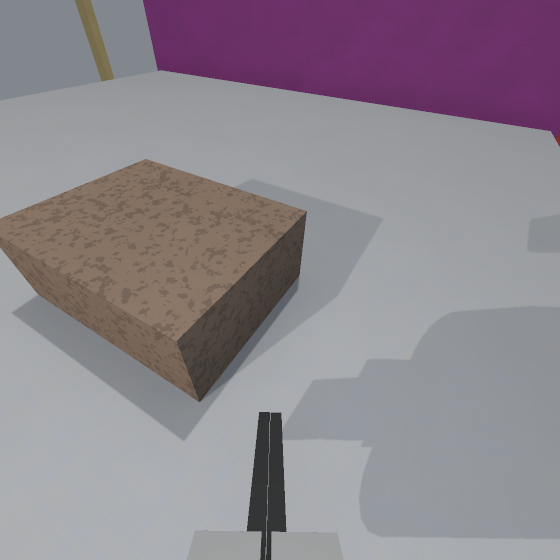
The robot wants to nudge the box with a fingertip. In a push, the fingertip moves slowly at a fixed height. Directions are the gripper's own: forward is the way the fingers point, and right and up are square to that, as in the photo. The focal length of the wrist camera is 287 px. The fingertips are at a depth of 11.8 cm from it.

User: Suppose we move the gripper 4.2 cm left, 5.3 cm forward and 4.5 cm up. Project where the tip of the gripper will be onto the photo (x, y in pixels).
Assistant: [200, 301]

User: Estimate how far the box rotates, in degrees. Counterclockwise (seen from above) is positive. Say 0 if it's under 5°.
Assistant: 0

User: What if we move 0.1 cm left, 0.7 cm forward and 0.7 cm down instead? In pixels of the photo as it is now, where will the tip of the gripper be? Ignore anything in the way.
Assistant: [266, 437]

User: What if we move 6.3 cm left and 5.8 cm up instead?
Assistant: [113, 286]
